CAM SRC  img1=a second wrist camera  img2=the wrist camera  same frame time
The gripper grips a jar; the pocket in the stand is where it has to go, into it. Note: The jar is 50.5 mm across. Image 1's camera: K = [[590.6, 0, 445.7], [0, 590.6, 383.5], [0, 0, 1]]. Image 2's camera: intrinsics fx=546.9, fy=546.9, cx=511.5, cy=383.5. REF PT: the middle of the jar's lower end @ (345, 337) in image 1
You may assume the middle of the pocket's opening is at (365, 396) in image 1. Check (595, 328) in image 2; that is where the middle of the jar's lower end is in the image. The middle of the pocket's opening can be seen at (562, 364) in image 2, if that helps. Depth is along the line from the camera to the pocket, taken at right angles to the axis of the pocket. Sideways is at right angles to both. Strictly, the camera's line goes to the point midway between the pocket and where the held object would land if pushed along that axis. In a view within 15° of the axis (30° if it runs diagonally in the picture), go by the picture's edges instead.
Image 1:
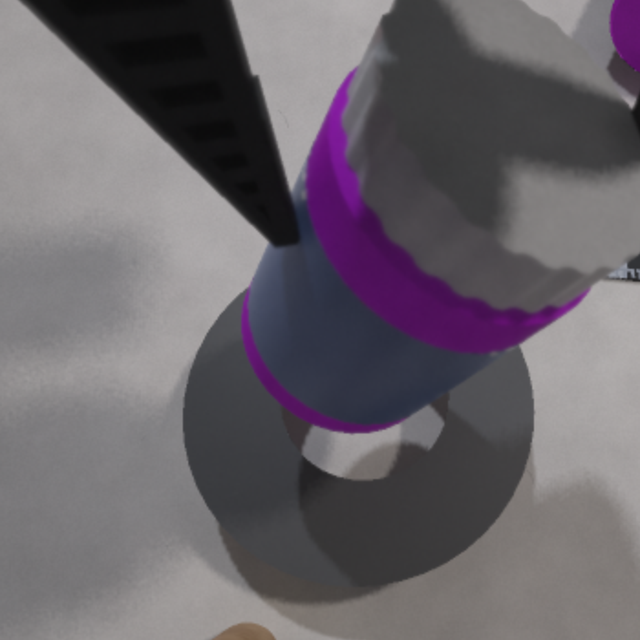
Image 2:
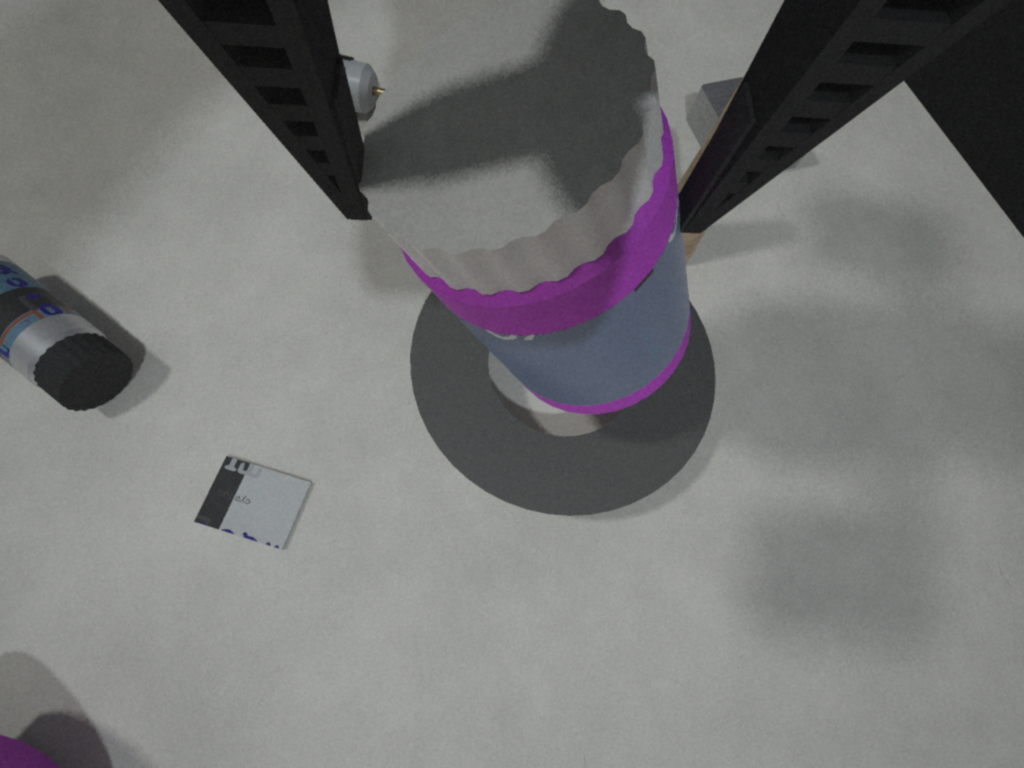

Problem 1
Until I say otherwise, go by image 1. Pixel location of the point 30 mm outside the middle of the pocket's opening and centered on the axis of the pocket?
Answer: (361, 367)

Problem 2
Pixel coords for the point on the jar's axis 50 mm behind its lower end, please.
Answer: (439, 228)

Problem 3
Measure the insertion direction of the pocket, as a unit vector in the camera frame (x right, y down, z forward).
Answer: [-0.09, 0.27, 0.96]

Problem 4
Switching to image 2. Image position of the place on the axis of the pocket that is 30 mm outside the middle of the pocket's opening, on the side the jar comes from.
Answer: (579, 326)

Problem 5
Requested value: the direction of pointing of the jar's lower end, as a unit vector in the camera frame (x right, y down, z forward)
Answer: [0.33, 0.33, 0.88]

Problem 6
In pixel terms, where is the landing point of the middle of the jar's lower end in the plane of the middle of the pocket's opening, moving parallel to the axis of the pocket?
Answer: (570, 378)

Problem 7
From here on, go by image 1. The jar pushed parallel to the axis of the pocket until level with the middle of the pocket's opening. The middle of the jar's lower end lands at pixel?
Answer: (354, 381)

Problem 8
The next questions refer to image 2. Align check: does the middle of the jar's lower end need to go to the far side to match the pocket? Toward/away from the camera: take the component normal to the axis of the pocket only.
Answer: Yes

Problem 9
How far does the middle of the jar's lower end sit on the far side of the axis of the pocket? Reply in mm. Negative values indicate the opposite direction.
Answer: -4

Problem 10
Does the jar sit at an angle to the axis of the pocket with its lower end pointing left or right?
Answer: Right

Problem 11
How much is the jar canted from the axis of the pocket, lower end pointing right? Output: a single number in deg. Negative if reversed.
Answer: 22

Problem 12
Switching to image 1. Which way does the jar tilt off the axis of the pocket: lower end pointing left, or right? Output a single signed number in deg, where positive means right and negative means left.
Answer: -24

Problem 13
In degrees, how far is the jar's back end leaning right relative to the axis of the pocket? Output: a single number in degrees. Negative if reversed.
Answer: 24
